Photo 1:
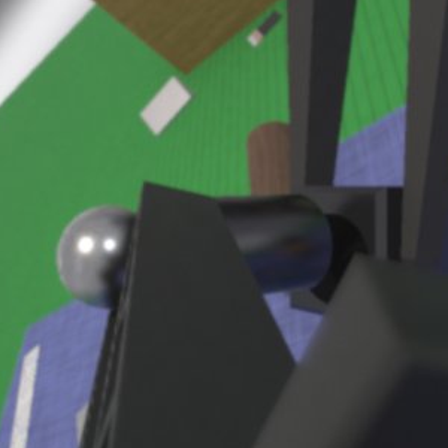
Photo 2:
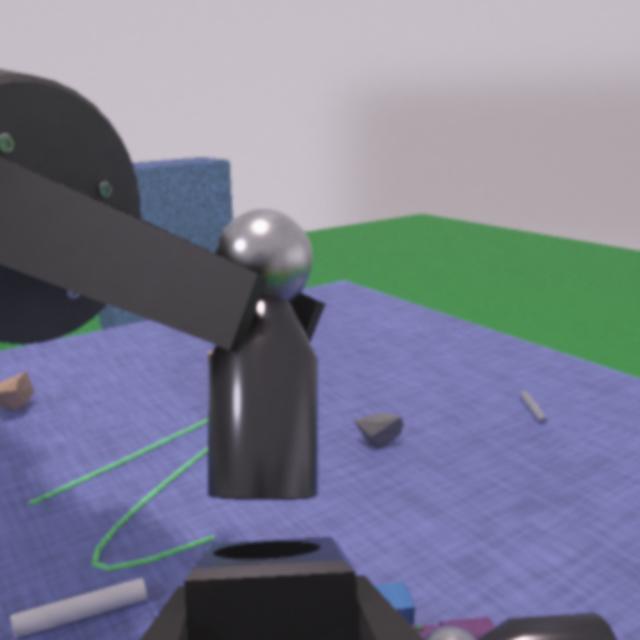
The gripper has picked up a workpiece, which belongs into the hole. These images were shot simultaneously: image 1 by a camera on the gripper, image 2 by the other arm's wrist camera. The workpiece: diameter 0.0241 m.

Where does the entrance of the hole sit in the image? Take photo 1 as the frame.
(331, 259)
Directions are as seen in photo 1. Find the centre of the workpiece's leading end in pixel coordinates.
(298, 241)
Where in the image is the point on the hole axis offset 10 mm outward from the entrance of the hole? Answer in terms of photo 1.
(305, 261)
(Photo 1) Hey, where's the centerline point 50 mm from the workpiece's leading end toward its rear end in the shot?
(118, 256)
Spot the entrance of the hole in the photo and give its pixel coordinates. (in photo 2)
(266, 549)
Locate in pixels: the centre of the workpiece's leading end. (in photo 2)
(262, 496)
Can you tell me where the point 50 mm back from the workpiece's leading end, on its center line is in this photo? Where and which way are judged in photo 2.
(263, 269)
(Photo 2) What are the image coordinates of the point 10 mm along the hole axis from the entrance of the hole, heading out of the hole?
(264, 505)
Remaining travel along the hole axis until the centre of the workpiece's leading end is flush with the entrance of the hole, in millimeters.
12.3 mm
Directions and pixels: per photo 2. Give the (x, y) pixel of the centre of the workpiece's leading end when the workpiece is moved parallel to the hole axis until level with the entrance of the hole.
(265, 553)
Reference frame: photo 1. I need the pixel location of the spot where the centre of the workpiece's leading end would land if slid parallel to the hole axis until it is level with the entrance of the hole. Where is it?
(332, 239)
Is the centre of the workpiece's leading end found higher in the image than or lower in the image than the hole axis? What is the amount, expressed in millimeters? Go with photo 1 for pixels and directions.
higher, 5.3 mm
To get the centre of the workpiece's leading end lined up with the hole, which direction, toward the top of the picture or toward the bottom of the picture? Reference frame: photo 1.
down
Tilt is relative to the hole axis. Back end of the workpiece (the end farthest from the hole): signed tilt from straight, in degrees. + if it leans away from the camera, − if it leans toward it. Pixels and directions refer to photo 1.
3.6°
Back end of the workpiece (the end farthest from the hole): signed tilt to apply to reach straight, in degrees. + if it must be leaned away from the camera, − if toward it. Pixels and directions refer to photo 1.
-3.6°
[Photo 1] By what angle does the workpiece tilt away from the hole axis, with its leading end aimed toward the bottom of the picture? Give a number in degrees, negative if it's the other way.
-0.6
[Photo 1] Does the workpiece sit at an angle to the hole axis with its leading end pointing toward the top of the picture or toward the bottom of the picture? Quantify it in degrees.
up, 0.6°
